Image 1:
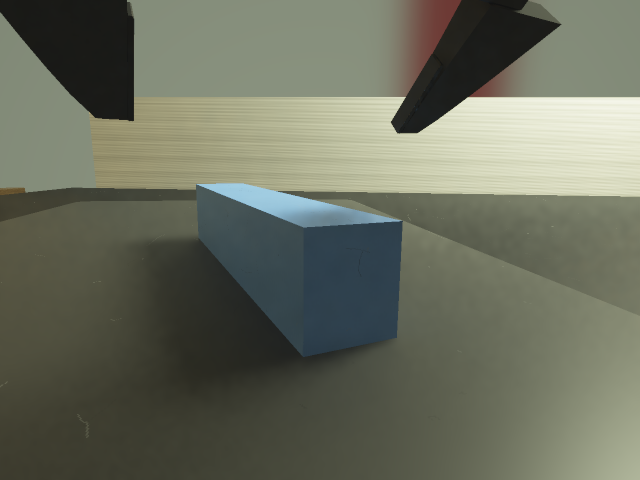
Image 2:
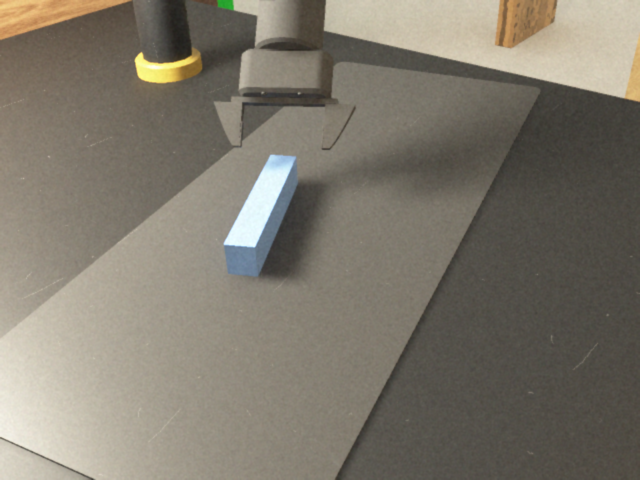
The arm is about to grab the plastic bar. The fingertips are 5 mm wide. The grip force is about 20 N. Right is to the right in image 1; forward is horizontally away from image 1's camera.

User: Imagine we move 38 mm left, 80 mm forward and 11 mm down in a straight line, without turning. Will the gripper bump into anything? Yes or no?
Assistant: No
